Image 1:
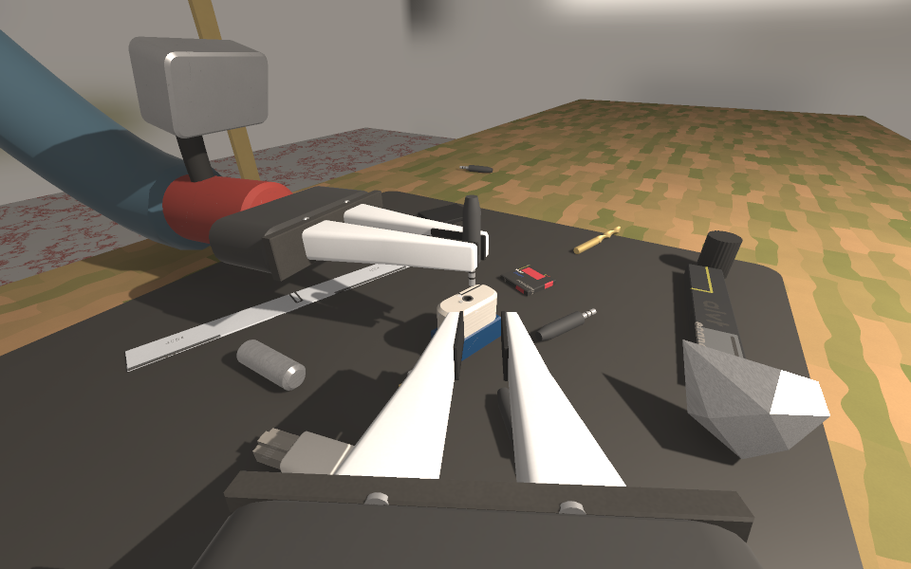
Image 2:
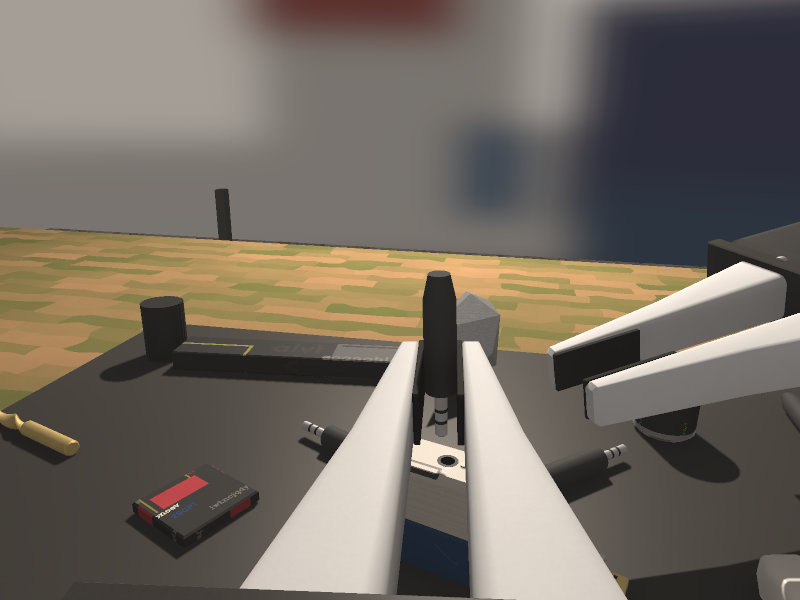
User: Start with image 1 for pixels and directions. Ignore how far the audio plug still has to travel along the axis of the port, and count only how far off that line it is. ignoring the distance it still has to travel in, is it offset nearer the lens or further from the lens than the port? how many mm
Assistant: further from the lens, 1.4 mm
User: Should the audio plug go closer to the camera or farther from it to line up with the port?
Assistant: Closer
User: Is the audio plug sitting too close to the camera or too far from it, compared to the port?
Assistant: Too far
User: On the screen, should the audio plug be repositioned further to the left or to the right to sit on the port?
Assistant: It should be repositioned further to the left.
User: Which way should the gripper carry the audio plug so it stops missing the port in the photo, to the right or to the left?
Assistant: It should carry it to the left.
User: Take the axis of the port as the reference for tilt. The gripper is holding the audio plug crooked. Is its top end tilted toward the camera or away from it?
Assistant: away
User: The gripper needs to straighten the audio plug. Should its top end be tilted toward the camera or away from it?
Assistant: toward
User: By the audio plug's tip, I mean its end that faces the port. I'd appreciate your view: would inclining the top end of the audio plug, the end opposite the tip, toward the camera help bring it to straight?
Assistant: Yes
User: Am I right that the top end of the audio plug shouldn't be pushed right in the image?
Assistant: No
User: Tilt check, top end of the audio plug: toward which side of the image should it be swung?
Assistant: Right
